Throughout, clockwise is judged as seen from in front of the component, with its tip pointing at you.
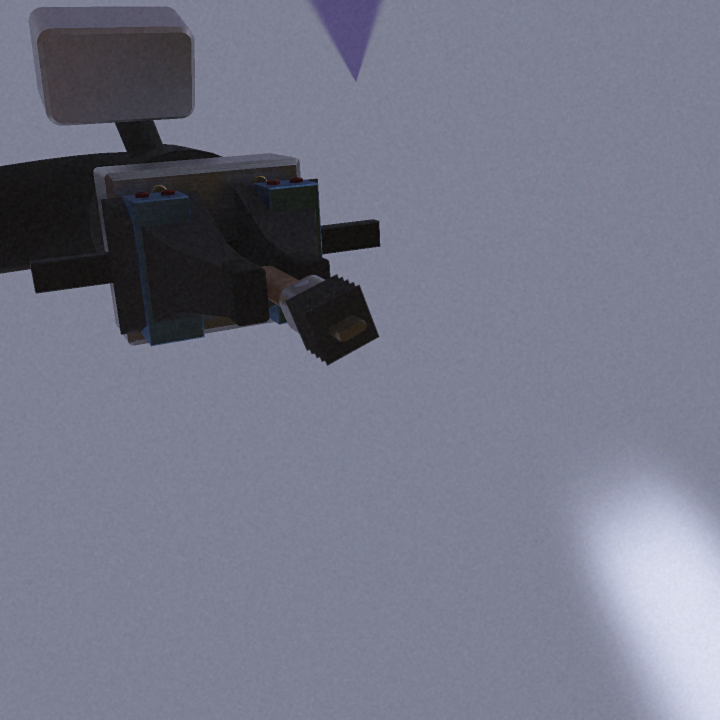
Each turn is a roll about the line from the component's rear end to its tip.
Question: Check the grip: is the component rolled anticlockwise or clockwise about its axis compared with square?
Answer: anticlockwise
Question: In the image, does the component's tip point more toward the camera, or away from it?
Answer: toward
